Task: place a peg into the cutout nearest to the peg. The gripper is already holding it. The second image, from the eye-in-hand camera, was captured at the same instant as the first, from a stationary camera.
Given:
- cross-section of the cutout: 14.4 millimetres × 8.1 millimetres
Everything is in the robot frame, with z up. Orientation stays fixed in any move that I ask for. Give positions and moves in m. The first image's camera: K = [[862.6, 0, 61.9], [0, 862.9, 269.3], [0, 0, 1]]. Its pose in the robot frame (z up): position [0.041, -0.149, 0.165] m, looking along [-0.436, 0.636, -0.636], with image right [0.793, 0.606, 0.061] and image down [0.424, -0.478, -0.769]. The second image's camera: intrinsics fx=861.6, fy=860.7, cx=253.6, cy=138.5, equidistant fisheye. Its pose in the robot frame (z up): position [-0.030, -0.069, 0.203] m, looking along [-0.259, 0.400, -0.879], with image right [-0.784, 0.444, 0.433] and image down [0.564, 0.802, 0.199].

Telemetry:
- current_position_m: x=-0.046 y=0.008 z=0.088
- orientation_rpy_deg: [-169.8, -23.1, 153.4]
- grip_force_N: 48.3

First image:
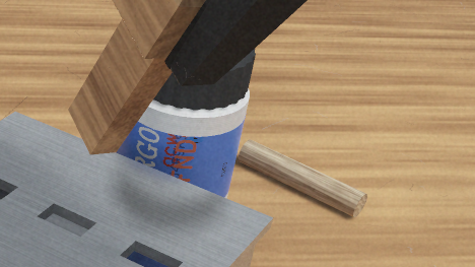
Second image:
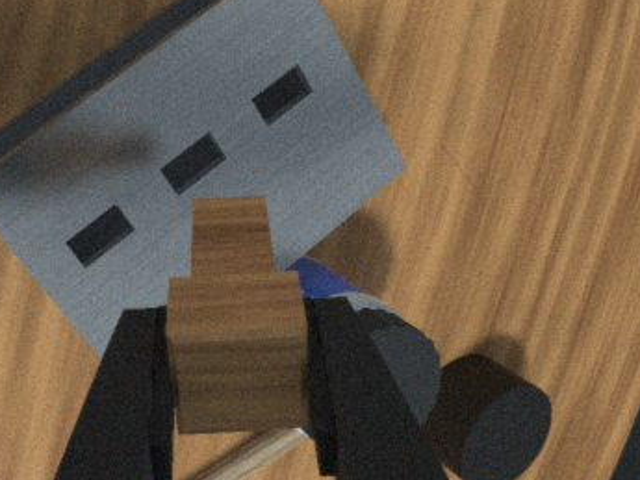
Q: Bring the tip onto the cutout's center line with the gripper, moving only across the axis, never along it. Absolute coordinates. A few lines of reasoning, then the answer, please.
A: Now at x=-0.046 y=0.008 z=0.088
Move by x=-0.005 y=0.000 z=0.000
x: -0.046 - 0.005 = -0.051
y: 0.008 + 0.000 = 0.008
z: 0.088 + 0.000 = 0.088
=> x=-0.051 y=0.008 z=0.088

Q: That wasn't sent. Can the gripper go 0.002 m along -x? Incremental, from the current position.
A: x=-0.002 y=0.000 z=0.000
